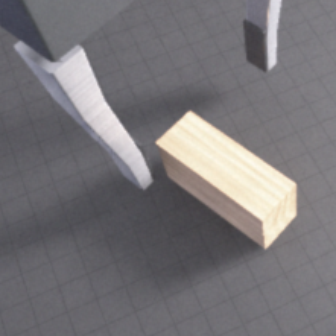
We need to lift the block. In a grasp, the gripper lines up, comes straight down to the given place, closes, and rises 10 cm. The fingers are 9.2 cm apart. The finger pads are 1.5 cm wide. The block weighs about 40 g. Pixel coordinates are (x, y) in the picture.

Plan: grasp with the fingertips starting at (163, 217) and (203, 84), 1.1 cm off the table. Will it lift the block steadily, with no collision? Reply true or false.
false
